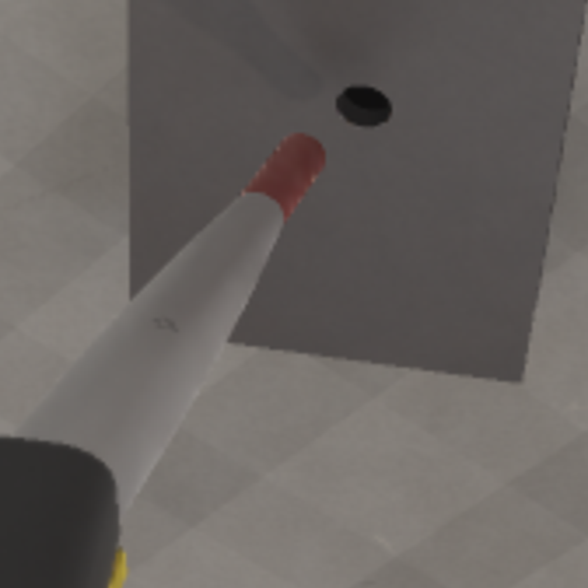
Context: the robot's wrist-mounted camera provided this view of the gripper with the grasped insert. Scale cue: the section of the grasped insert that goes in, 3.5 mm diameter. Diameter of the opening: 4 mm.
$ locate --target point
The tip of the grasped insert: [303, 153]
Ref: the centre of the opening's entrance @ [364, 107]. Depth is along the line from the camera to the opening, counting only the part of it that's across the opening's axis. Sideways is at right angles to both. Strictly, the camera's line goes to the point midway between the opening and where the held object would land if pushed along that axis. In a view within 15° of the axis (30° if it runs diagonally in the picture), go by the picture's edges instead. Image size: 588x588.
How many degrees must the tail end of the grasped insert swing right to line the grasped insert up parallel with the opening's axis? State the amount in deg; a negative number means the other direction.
+10

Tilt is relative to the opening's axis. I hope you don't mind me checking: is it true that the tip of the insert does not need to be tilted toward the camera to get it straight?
No
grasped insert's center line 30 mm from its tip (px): [109, 417]
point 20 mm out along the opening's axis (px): [299, 301]
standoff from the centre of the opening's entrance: 5.7 mm
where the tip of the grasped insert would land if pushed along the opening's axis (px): [321, 103]
